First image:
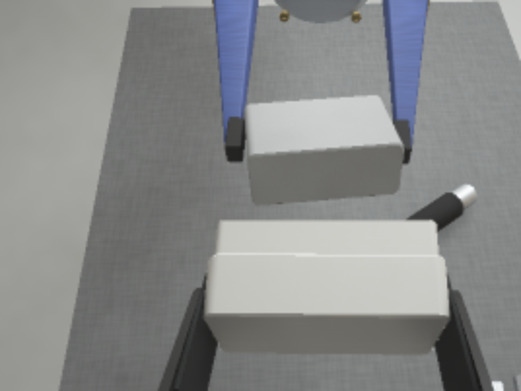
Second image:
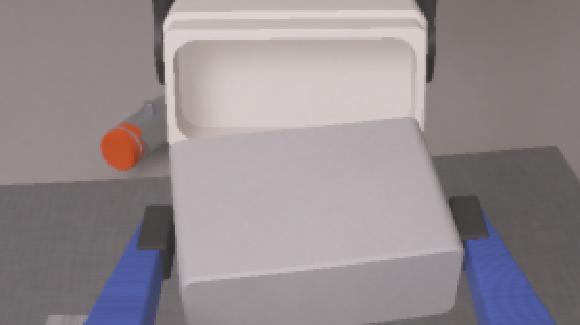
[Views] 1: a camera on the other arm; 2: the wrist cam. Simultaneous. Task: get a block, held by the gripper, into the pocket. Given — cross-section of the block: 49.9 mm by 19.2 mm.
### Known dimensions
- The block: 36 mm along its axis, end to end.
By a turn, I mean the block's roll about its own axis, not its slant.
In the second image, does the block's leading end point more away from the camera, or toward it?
Away

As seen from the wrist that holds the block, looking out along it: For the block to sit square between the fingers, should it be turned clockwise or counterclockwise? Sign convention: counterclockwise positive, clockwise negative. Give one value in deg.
2
